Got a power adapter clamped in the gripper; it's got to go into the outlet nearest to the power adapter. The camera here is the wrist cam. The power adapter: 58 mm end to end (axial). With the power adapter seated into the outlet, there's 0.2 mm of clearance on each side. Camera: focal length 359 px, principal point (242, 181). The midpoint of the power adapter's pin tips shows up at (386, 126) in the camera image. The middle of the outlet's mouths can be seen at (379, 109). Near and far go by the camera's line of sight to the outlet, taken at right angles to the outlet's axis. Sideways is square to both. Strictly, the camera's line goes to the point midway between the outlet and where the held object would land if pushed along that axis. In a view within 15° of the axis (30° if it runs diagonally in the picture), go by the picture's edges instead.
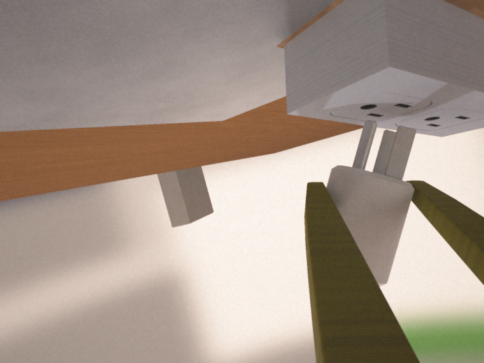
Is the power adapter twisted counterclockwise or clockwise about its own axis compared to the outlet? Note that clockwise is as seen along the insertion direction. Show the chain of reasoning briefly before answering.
Across its leading end, its midline runs from (365, 120) to (407, 131)
Matched to the outlet, that would run from (371, 119) to (400, 132)
So it's rolled about 29° counterclockwise
Final answer: Counterclockwise
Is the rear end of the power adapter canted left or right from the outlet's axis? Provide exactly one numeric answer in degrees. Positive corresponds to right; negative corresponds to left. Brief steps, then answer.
Leading end at (386, 126)
30 mm back along its center line: (364, 202)
If it were straight, that would be at (392, 206)
The difference has a component of 27.8 px left
At about 2.87 px/mm, that's 27.8 / 2.87 = 9.7 mm
Its rear end leans asin(9.7 / 30) = 19° that way, so its leading end points right
Final answer: -19
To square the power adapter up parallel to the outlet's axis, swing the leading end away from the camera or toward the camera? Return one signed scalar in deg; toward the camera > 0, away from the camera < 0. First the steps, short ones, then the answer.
If it were straight, the power adapter would be seen about 76° from end-on
It's seen about 78° from end-on
Its rear end leans 78 - 76 = 2° away from the camera, so its leading end points toward the camera
Final answer: -2
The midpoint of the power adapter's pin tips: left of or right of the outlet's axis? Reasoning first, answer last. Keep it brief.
Leading end at (386, 126), outlet at (379, 109)
Gap along the axis ≈ 6.6 mm
Pushed straight in, it lands at (385, 108)
Its miss has a component of 5.8 px right
Scale that way ≈ 2.87 px/mm
Offset = 5.8 / 2.87 = 2.0 mm
Final answer: Right
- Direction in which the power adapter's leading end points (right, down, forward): [0.26, -0.96, -0.03]
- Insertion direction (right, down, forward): [-0.03, -0.99, 0.11]
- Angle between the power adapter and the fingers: 67°
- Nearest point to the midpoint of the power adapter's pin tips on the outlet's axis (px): (380, 126)
